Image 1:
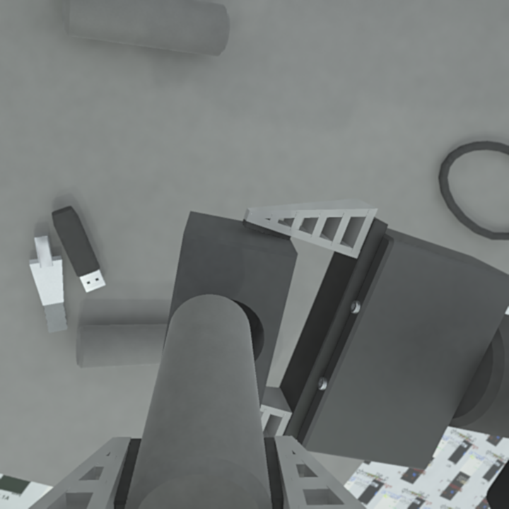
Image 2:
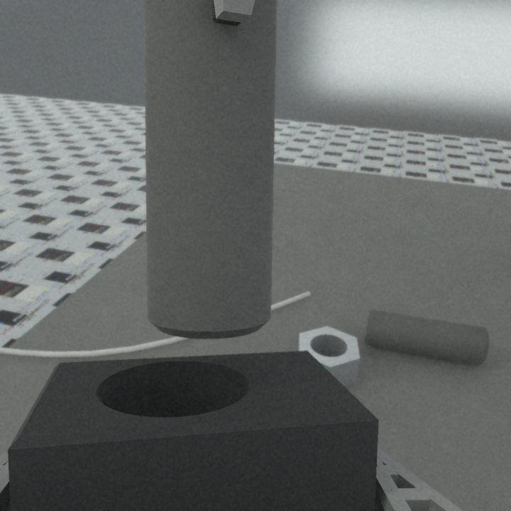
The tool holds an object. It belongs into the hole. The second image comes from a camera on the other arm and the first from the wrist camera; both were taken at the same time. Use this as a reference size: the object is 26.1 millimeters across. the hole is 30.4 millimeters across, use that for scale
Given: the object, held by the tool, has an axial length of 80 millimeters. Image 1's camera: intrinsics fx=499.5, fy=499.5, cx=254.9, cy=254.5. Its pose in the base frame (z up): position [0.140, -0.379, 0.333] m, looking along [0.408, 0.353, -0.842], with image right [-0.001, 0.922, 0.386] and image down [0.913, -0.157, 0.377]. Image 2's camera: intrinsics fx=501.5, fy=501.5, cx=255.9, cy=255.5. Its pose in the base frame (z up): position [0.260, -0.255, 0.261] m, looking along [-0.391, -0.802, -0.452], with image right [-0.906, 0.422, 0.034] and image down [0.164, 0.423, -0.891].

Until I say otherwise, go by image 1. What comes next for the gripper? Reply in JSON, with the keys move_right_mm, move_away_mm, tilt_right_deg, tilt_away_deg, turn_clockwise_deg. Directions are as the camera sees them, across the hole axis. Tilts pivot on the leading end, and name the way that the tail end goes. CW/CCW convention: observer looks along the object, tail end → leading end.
{"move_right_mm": 4.1, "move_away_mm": 8.4, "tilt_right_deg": 0, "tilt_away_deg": 0, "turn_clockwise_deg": 0}
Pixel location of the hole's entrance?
(221, 338)
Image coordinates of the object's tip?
(209, 329)
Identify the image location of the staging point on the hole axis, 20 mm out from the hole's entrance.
(221, 366)
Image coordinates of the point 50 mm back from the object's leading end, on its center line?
(204, 421)
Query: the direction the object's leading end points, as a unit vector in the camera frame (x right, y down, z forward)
[-0.06, -0.28, 0.96]
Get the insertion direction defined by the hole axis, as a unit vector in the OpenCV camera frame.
[-0.06, -0.28, 0.96]
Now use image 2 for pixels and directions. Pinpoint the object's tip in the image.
(209, 324)
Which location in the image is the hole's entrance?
(174, 385)
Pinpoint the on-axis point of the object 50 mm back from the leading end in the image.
(210, 82)
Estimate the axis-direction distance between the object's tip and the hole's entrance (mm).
10.8 mm
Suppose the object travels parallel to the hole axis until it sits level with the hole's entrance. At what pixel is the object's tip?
(209, 373)
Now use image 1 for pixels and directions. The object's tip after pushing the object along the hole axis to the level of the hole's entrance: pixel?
(210, 316)
